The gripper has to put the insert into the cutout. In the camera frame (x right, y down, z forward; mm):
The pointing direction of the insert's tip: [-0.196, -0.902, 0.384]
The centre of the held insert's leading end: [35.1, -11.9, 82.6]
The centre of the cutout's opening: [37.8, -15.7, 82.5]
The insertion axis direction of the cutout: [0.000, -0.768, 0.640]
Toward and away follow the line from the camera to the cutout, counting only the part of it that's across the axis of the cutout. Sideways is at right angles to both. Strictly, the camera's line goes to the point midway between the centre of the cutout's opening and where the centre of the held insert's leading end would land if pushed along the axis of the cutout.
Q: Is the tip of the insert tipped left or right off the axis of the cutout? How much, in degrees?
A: 0°
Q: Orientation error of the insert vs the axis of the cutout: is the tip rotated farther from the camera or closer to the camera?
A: closer
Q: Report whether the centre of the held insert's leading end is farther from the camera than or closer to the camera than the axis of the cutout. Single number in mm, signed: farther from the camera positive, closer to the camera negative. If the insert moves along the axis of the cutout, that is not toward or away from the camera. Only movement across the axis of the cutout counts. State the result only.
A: 0.6
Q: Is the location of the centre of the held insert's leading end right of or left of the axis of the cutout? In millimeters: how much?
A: 3.6 mm left
